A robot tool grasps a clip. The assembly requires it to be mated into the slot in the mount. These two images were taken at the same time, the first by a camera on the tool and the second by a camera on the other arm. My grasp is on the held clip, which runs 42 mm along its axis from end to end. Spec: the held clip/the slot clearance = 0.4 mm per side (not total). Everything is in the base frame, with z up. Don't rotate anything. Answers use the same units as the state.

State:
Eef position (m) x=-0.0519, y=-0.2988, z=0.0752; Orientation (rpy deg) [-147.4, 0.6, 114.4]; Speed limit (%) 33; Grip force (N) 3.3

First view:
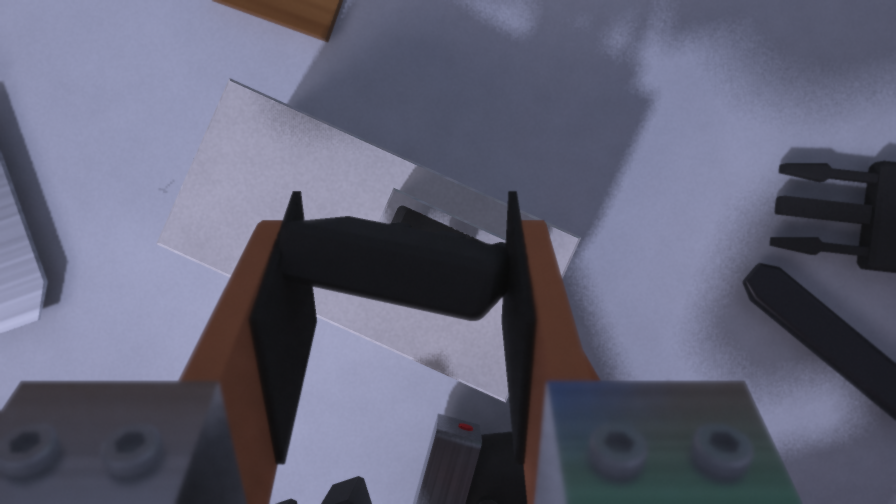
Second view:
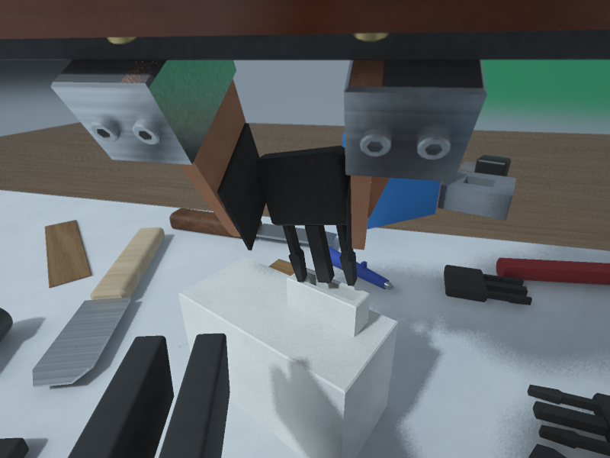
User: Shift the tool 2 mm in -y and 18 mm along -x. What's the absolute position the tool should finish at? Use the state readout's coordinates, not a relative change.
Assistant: x=-0.0699, y=-0.3008, z=0.0752
